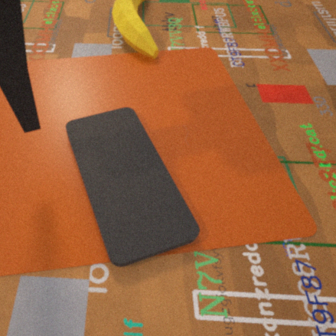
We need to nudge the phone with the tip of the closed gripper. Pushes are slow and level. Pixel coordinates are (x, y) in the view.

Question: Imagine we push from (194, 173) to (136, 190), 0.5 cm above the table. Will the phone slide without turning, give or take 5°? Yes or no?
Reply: No

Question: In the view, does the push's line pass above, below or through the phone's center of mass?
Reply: Below it

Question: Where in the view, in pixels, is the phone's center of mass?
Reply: (123, 173)

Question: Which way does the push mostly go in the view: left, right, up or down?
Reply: left
